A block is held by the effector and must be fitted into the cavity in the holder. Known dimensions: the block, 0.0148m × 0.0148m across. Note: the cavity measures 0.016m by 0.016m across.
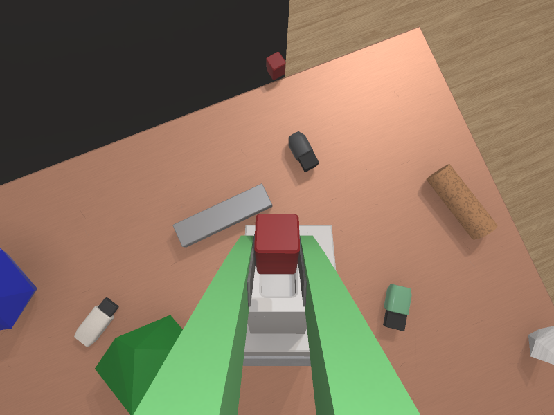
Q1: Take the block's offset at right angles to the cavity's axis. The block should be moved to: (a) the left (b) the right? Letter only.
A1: b

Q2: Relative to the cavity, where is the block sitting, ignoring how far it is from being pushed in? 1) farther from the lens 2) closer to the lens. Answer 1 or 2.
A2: 2

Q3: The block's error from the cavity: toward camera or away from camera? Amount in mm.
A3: Toward camera, 3 mm.

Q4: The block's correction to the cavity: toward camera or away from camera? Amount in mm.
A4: Away from camera, 3 mm.
